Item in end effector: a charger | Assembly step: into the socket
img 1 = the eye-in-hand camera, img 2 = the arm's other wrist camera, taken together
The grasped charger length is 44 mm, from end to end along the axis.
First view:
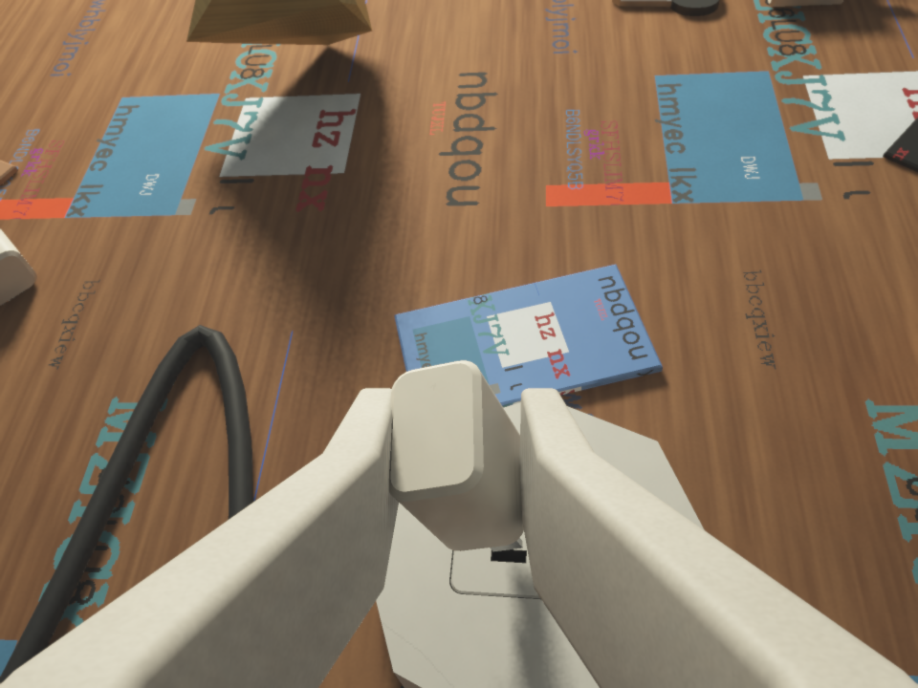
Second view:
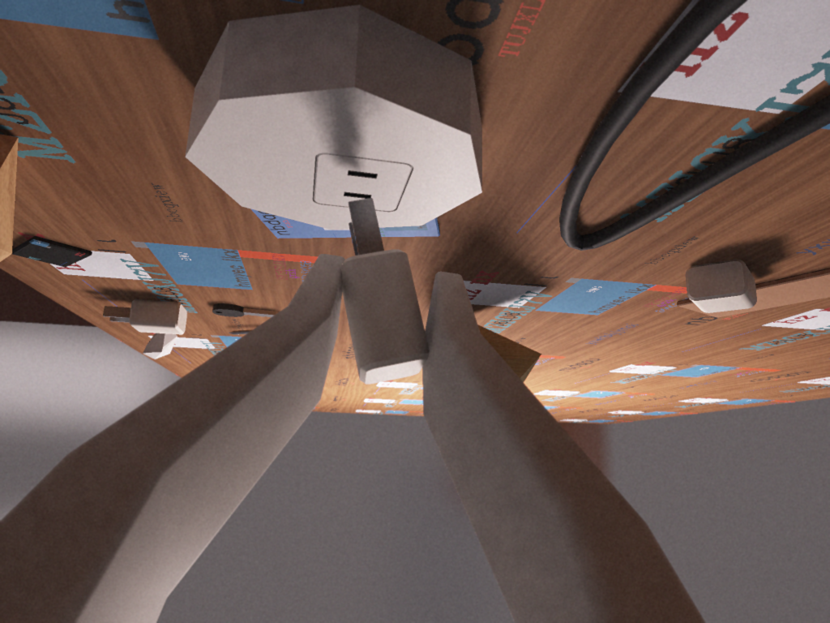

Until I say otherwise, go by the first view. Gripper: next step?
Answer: Swing the charger's tail end 14 degrees to the right, pivoting on its tip. Twist it 5 degrees clockwise, as seen from its tail end. Move the charger 0.0008 m away from the viewer. Then guide it straight in.
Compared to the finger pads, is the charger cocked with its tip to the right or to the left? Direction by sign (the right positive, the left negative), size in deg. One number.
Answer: +19
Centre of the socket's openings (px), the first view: (510,527)
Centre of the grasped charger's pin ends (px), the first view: (507,517)
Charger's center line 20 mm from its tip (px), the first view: (477,480)
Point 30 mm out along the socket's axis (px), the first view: (504,465)
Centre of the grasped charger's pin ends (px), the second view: (360,211)
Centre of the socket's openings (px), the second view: (359,185)
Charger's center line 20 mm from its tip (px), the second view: (375,282)
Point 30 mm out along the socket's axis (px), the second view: (353,293)
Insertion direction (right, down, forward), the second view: [0.03, -0.97, 0.24]
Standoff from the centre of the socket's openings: 0.0078 m
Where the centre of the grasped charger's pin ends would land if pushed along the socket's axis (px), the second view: (361,184)
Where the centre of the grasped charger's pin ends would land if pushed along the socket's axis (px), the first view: (508,531)
